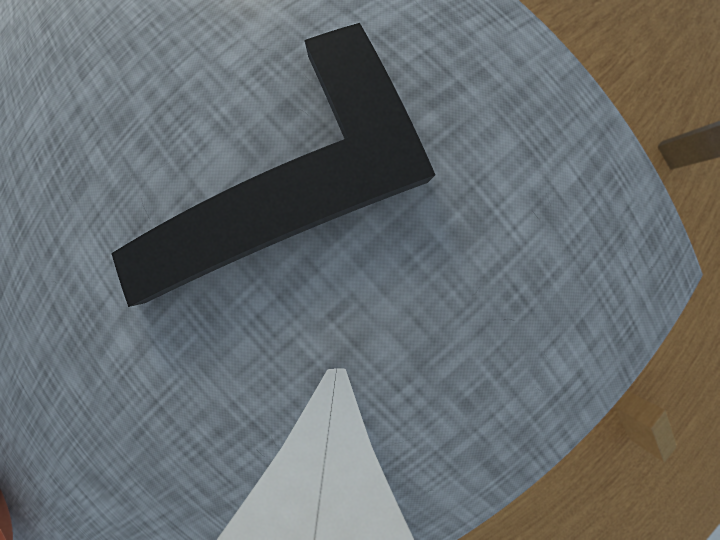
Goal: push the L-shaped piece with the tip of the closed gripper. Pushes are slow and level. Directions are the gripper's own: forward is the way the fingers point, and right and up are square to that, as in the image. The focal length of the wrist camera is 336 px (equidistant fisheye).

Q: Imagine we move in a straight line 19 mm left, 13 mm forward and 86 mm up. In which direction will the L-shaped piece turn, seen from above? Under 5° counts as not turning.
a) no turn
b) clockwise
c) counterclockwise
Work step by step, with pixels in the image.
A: The push goes from (337, 372) to (284, 170).
In the image, it goes mostly up.
The center of mass is at (282, 176).
The push's line passes through the center of mass.
Pushing up, through the center of mass, slides it with almost no turn.
Answer: a
